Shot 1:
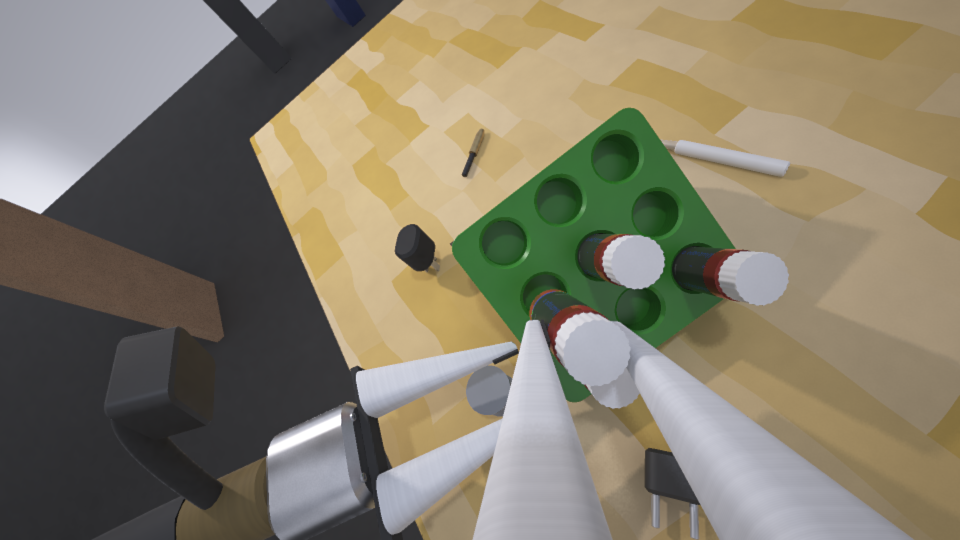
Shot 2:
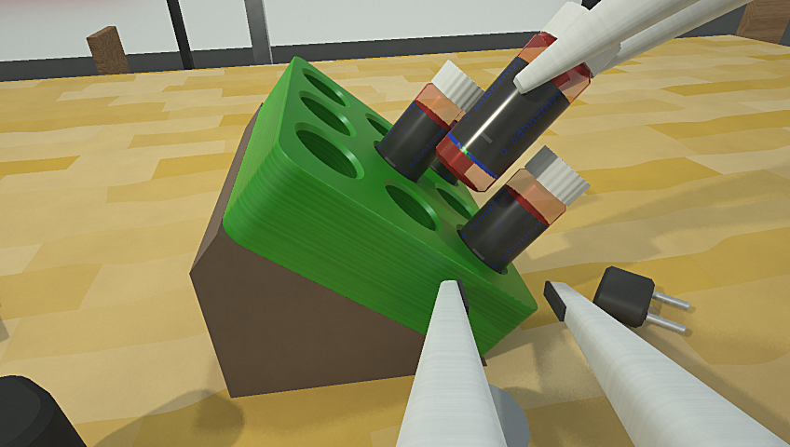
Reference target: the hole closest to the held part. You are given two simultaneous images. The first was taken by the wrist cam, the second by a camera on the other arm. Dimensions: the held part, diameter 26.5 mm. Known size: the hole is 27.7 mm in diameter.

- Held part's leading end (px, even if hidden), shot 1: [552, 312]
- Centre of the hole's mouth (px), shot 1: [545, 297]
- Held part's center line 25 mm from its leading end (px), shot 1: [564, 323]
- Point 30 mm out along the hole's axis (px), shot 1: [555, 306]
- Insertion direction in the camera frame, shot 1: [0.00, -0.10, 0.99]
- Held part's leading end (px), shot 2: [457, 172]
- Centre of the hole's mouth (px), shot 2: [413, 204]
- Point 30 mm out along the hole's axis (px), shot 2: [462, 149]
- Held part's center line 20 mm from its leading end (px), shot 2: [493, 134]
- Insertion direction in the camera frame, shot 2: [-0.62, 0.70, 0.35]
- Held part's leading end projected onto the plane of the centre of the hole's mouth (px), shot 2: [421, 212]
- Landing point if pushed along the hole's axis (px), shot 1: [545, 304]
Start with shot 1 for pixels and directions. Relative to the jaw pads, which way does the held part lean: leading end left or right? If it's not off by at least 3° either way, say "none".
none
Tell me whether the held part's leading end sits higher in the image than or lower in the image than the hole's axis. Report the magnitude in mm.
4.7 mm lower
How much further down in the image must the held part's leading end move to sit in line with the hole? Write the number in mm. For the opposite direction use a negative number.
-4.7
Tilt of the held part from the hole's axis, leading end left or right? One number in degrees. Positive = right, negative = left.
-2
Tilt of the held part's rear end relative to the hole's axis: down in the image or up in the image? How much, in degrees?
0°
